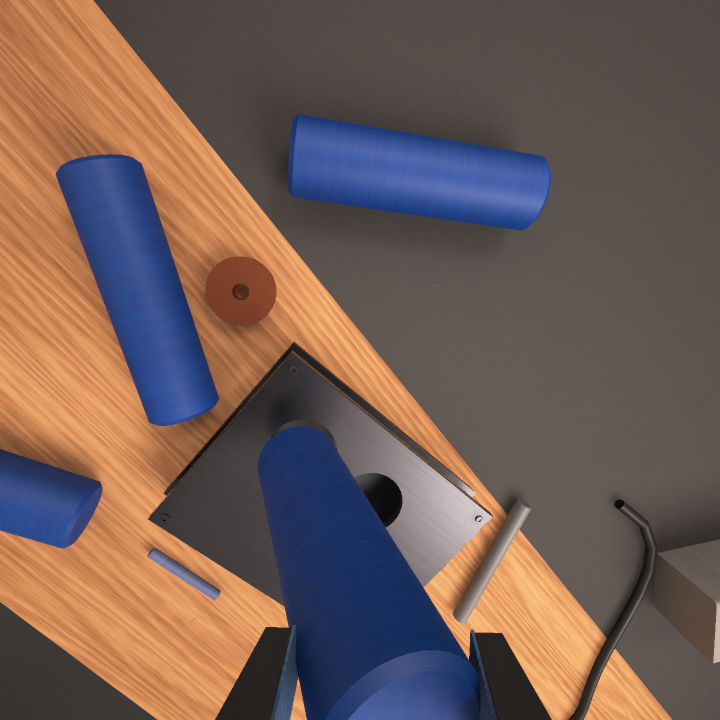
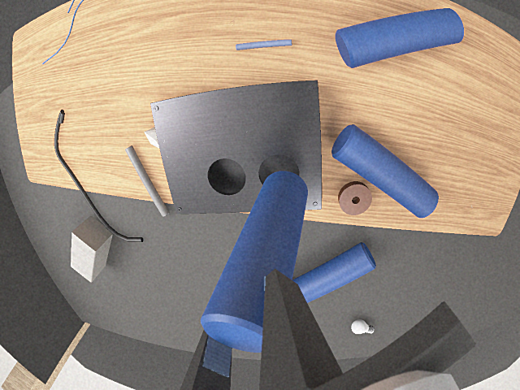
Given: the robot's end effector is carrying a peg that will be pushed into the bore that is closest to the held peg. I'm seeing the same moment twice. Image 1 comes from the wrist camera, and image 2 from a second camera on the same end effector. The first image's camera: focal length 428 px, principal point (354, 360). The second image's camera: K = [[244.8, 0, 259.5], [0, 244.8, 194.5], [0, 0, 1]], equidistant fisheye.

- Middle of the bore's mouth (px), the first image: (302, 452)
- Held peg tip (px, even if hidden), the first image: (297, 461)
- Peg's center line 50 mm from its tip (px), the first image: (326, 534)
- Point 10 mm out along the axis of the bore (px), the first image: (302, 462)
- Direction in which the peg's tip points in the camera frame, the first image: [-0.30, -0.22, 0.93]
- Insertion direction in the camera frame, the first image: [-0.11, -0.22, 0.97]
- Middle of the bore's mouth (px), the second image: (278, 174)
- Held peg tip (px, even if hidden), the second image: (285, 189)
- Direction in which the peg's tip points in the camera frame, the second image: [0.25, -0.55, 0.80]
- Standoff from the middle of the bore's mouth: 0.0216 m
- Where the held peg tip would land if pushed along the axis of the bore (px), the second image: (286, 178)
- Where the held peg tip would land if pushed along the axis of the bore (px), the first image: (297, 439)
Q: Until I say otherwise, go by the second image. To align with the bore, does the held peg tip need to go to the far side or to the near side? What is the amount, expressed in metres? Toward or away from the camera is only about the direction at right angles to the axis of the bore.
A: Near side, 0.0026 m
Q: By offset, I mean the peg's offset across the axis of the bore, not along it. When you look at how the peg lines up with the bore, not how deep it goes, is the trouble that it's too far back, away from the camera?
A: Yes
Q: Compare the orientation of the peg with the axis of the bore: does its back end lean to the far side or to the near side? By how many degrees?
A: Far side, 8°
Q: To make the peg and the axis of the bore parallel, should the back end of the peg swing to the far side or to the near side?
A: Near side
